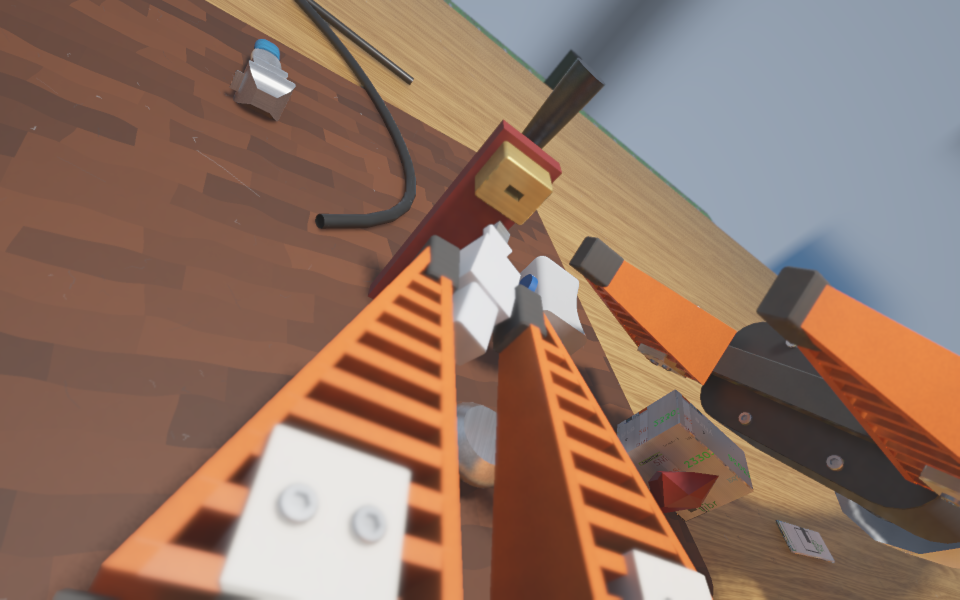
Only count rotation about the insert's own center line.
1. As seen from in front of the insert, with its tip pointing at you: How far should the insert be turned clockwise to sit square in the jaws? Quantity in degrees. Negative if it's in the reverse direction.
+15
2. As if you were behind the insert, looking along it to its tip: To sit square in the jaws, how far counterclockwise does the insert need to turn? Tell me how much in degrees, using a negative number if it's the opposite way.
+15
